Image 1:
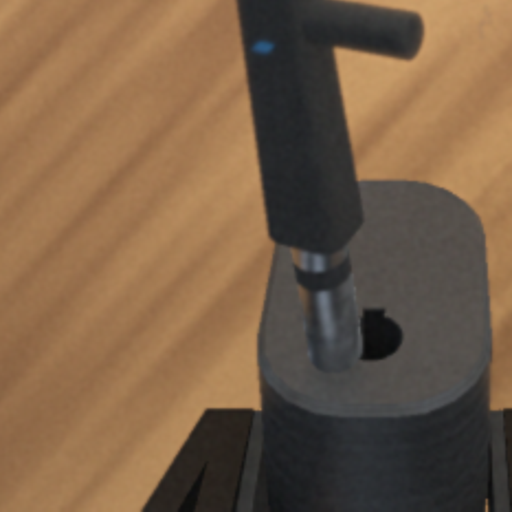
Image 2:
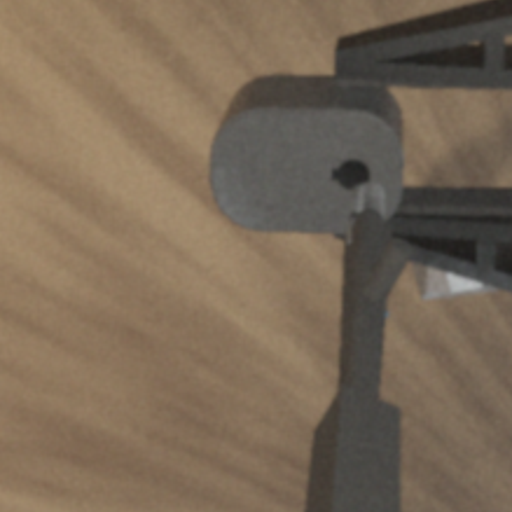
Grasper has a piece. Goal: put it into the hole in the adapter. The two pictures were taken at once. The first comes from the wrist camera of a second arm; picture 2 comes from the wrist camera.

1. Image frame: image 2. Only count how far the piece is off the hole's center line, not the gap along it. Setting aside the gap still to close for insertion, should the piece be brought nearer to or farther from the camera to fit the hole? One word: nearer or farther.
nearer

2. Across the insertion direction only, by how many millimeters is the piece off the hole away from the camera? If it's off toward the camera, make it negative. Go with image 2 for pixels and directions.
+2.2 mm

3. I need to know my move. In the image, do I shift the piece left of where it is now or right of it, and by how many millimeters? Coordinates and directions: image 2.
Left of it, 2.4 mm

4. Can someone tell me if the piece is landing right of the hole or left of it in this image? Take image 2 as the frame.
It's landing right of it.

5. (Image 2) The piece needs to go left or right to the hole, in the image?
Left

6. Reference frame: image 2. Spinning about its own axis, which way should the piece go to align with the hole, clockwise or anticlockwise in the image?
It should go anticlockwise.

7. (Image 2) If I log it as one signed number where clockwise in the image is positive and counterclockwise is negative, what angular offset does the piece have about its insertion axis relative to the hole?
26°

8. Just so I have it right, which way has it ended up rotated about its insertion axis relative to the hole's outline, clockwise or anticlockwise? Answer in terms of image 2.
Clockwise

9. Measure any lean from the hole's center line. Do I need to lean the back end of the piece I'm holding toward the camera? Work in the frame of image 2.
Yes.

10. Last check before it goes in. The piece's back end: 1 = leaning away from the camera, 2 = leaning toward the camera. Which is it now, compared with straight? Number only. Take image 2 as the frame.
1
